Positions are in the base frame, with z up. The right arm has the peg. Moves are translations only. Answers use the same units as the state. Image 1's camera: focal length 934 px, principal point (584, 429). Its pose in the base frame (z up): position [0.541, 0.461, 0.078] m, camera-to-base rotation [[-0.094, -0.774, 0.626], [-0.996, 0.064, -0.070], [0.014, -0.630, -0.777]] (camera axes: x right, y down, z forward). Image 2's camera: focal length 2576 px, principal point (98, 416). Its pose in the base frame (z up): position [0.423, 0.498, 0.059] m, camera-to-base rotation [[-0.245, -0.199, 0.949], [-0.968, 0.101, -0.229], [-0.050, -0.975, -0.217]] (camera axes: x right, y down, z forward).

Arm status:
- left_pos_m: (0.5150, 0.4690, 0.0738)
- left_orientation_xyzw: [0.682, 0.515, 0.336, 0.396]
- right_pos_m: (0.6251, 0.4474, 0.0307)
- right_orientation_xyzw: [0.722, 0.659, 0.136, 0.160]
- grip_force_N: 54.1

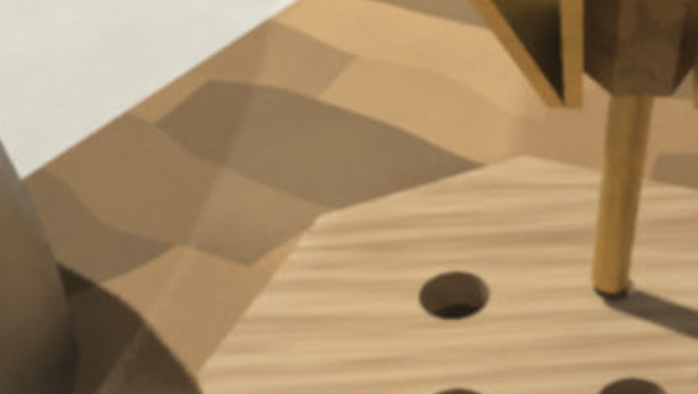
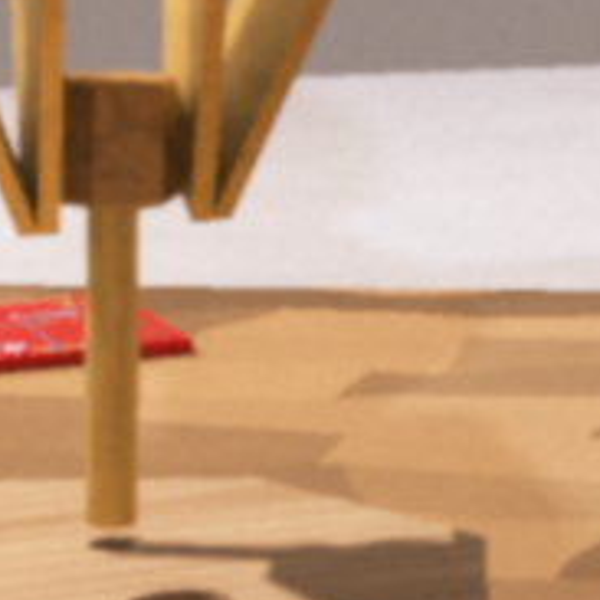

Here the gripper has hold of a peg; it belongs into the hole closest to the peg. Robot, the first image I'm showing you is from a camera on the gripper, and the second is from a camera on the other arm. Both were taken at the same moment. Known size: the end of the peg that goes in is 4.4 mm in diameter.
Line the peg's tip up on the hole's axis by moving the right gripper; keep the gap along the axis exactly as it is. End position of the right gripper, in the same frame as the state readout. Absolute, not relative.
(0.6262, 0.4467, 0.0307)

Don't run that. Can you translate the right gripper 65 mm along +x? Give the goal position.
(0.6901, 0.4474, 0.0307)
